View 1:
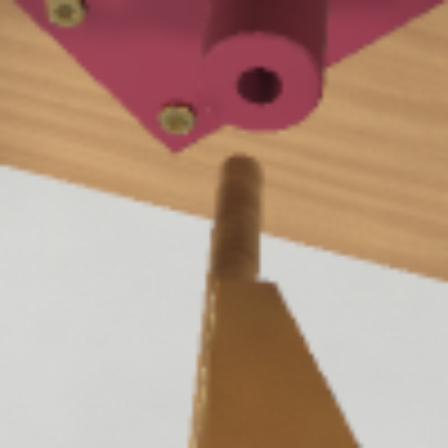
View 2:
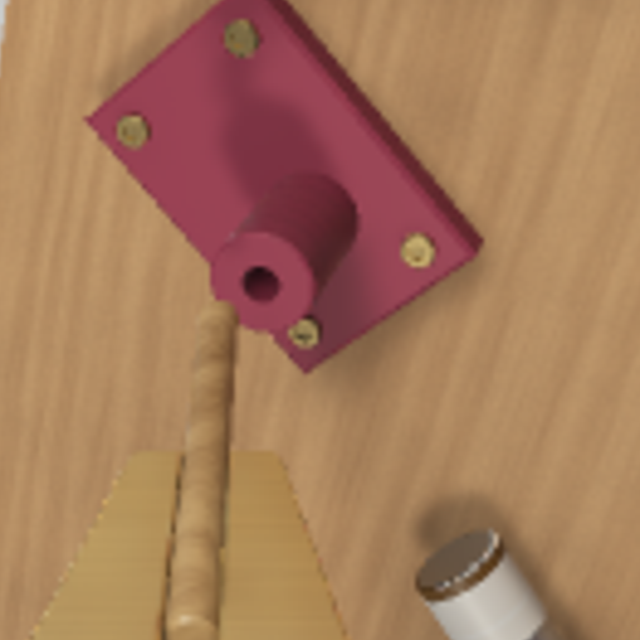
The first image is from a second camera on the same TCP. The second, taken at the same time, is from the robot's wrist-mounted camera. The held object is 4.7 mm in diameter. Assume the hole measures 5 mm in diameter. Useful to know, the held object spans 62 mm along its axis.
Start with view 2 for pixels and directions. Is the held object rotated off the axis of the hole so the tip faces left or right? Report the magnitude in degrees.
16 degrees left
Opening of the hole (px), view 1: [259, 86]
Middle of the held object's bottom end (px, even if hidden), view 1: [240, 173]
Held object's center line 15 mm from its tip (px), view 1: [235, 245]
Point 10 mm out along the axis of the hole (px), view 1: [252, 148]
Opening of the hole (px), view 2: [261, 284]
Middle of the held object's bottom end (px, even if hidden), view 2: [218, 316]
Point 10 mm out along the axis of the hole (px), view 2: [236, 317]
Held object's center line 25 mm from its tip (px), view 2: [209, 422]
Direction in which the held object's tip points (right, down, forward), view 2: [0.01, -0.49, 0.87]
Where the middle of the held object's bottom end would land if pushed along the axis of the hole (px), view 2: [249, 276]
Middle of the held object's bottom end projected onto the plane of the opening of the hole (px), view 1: [249, 96]
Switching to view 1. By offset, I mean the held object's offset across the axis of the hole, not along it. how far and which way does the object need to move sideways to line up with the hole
0.9 mm right
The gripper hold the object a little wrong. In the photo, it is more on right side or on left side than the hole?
Left side
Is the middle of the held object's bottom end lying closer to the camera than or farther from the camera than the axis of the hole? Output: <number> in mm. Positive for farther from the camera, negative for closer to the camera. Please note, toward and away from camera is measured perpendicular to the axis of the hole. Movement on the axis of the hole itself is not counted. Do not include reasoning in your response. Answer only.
1.5
